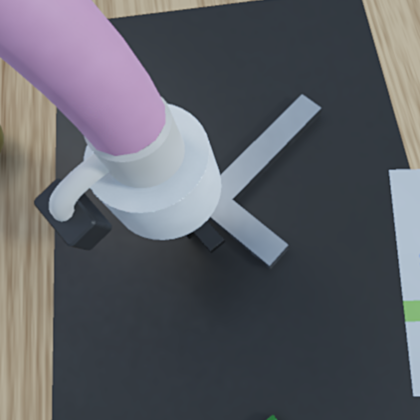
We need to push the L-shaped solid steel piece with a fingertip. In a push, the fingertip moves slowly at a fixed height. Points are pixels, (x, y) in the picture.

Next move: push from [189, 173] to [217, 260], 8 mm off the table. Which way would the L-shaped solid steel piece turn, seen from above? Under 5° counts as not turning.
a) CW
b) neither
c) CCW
c
